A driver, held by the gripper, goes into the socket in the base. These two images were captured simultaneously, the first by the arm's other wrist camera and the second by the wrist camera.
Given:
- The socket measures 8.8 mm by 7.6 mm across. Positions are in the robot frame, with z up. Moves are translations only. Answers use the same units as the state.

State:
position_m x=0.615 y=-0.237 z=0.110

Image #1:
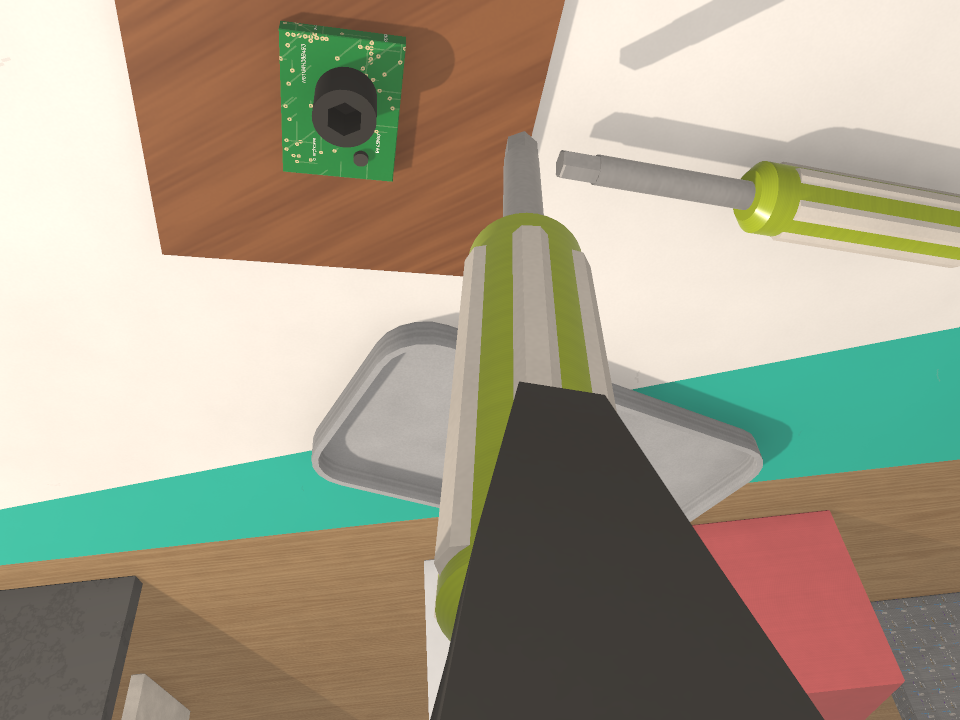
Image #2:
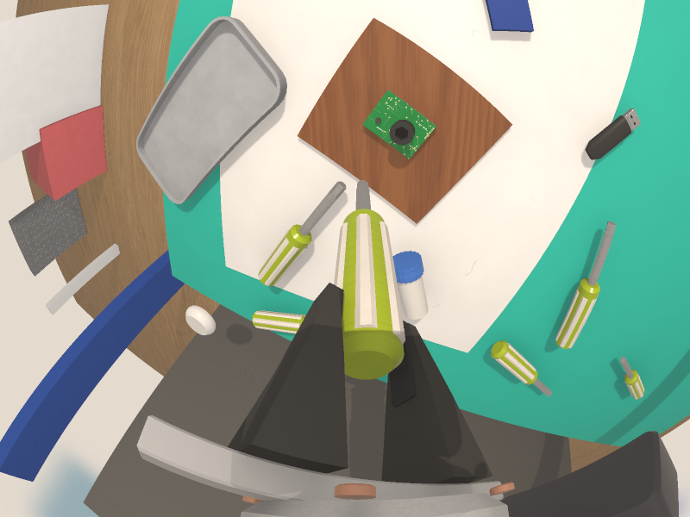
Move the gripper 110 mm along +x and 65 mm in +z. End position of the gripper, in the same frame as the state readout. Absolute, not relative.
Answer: x=0.725 y=-0.237 z=0.175
